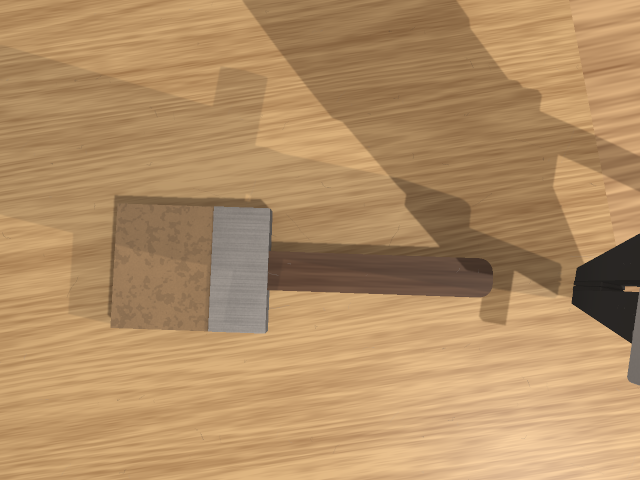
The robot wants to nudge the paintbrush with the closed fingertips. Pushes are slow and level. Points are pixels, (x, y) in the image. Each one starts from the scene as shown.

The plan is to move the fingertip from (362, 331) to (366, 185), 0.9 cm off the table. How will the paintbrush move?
It slides, and turns counterclockwise by about 35° (seen from above).

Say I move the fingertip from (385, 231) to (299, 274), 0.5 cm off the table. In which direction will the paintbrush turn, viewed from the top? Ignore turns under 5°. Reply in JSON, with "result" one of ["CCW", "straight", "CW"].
{"result": "CW"}

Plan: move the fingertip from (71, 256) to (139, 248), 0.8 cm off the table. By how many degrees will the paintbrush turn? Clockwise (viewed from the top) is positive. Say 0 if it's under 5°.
0

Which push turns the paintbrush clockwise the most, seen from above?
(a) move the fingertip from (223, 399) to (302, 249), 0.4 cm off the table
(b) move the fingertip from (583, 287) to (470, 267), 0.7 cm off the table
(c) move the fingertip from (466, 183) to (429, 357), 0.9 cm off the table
(c)

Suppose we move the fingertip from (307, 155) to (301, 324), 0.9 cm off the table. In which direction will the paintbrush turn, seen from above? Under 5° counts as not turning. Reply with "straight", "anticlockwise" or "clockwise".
clockwise

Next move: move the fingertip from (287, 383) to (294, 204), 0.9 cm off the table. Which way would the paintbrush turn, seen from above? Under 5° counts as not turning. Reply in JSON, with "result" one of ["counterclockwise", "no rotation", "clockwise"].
{"result": "counterclockwise"}
